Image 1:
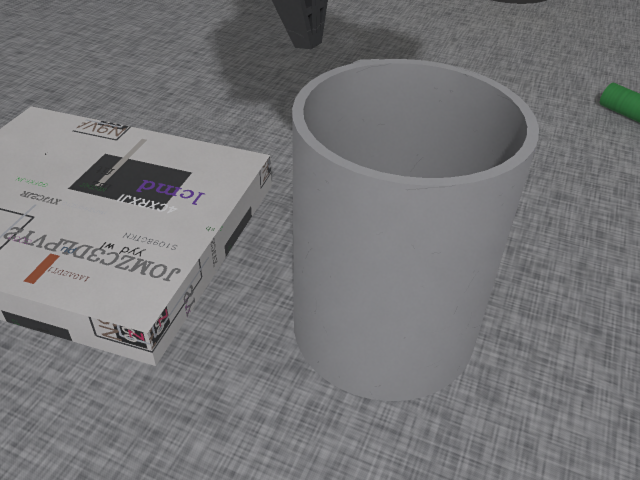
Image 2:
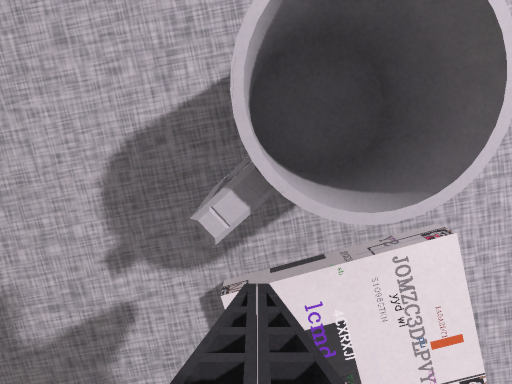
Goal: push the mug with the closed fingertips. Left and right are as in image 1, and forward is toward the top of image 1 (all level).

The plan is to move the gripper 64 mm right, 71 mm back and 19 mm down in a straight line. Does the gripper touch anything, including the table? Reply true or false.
true
